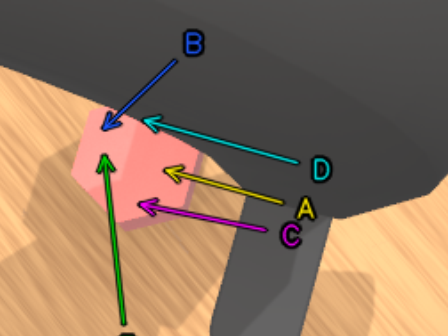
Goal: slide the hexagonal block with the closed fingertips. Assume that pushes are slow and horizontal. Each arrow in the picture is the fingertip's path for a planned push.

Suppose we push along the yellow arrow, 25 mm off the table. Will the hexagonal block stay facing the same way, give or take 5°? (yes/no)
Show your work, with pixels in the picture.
The push goes from (282, 202) to (166, 170).
In the picture, it goes mostly left.
The center of mass is at (139, 165).
The push's line passes through the center of mass.
Pushing left, through the center of mass, slides it with almost no turn.
Answer: yes
